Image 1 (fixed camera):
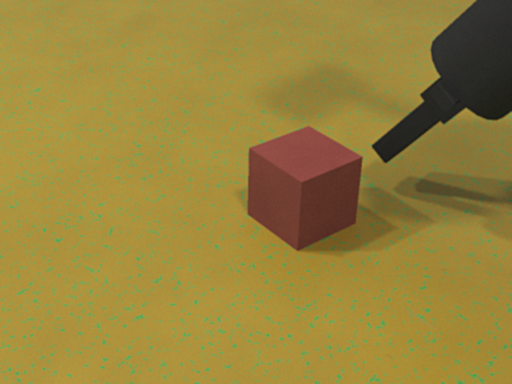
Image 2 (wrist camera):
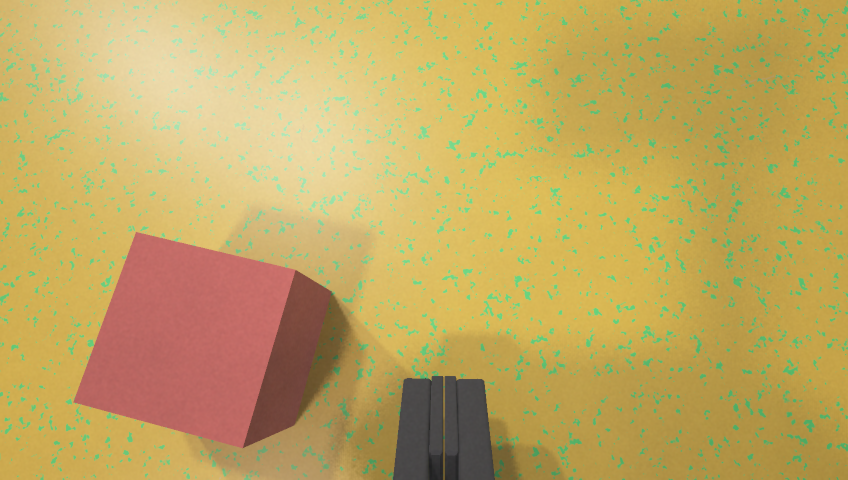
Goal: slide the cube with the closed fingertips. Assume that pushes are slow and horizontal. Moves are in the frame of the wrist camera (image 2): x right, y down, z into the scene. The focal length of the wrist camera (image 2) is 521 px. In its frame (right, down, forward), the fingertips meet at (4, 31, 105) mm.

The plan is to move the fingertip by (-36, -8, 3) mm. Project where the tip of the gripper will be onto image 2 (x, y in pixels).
(270, 349)

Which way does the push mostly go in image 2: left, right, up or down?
left

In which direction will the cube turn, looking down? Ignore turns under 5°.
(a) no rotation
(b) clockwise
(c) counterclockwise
a

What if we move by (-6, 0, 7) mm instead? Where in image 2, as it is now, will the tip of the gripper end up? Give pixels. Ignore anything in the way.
(415, 385)
